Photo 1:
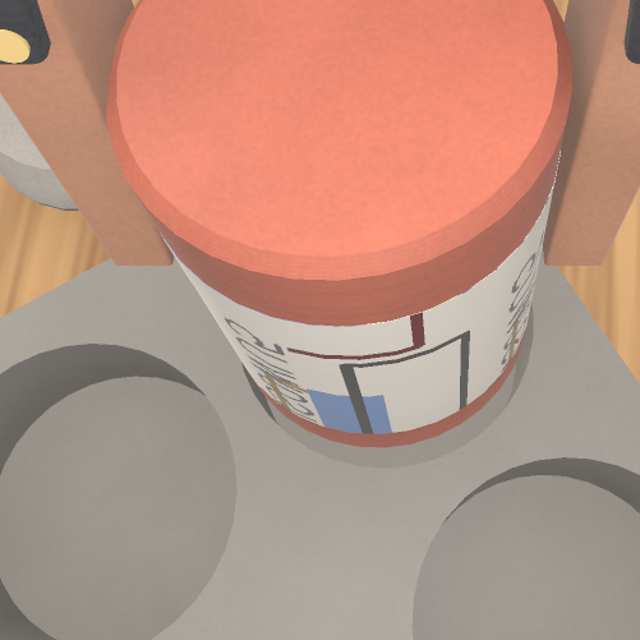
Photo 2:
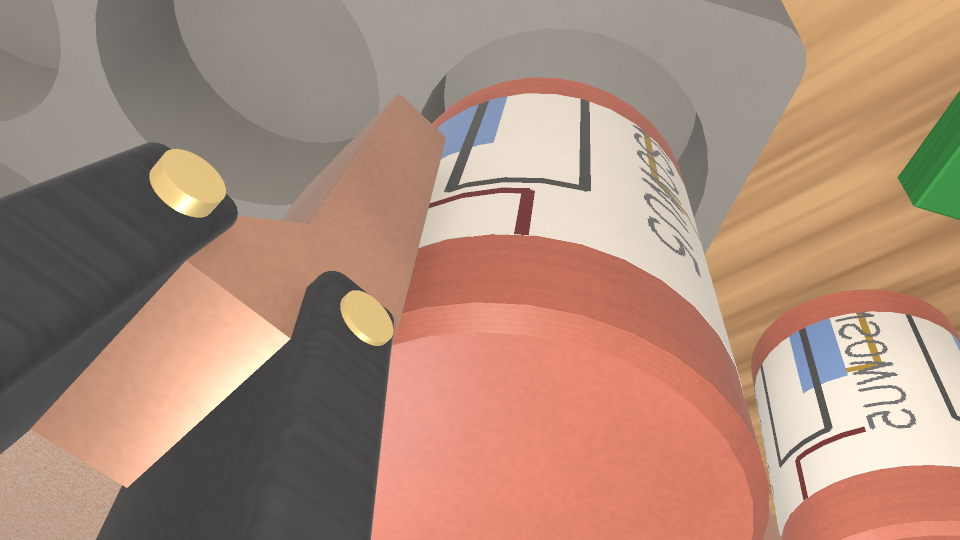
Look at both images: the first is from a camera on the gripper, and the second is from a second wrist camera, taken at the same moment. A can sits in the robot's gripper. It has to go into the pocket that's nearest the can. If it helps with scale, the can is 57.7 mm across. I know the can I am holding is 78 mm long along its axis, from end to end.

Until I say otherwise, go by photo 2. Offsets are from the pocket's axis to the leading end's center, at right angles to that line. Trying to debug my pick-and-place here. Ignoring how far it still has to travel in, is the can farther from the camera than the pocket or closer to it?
Farther
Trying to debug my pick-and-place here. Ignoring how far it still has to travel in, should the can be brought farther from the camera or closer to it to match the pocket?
Closer
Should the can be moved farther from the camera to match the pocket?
No
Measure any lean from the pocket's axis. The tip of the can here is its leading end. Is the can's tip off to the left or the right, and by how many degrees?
The left, 2°
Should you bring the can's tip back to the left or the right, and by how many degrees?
The right, 2°
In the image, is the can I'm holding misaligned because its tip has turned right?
No
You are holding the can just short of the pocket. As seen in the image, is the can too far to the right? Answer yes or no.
No
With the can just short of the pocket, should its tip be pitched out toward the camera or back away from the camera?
Out toward the camera
